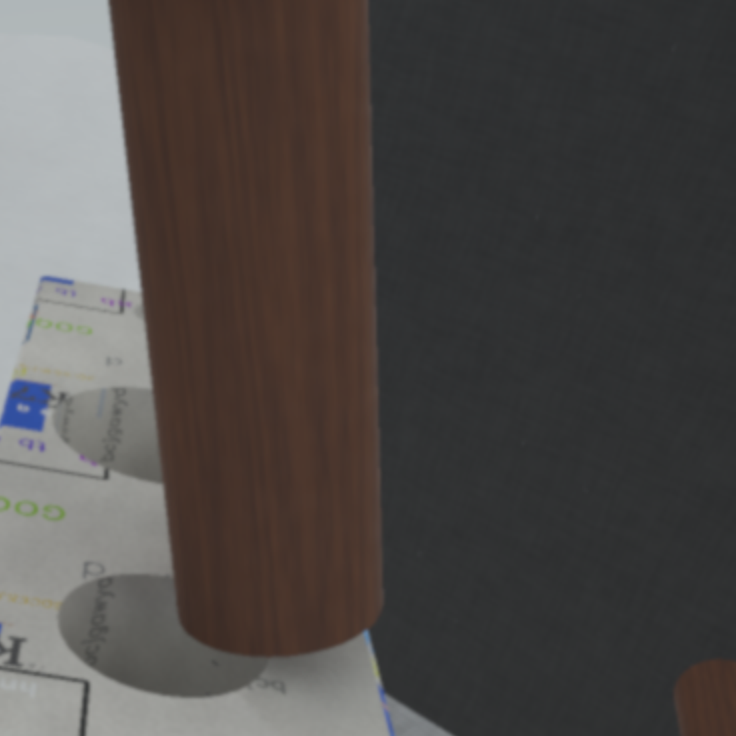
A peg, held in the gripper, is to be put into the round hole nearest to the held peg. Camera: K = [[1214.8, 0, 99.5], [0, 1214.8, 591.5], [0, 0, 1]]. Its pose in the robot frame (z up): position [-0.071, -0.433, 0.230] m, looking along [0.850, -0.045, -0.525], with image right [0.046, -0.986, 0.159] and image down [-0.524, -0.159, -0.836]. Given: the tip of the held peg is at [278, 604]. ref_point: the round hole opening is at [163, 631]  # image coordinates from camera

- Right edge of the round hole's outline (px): [268, 658]
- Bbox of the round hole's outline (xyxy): [57, 574, 269, 697]
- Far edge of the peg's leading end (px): [287, 559]
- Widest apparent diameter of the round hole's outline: 215 px
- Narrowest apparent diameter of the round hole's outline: 117 px
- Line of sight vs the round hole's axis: 57°
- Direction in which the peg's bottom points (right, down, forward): [0.13, 0.88, 0.46]
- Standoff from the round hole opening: 4.2 mm
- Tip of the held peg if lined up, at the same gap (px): [169, 605]
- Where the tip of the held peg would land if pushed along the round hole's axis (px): [271, 630]
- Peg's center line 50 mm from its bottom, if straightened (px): [381, 242]
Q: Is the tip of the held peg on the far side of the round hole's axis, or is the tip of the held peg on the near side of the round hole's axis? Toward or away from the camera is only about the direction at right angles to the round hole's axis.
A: Far side
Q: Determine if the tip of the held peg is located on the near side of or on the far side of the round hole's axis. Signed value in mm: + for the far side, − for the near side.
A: 7.2
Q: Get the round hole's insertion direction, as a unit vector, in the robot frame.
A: [0.00, 0.00, -1.00]
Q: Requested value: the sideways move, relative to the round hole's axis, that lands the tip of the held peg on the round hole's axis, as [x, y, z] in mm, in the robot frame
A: [-4.6, 15.1, 0.0]
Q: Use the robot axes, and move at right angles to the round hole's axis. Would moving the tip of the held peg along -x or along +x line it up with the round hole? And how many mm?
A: -x, 4.6 mm
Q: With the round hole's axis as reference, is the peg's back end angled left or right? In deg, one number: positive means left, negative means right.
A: 17
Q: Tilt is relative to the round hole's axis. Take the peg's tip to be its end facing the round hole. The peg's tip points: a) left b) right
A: b
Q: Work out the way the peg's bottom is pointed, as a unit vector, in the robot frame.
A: [-0.07, -0.29, -0.96]
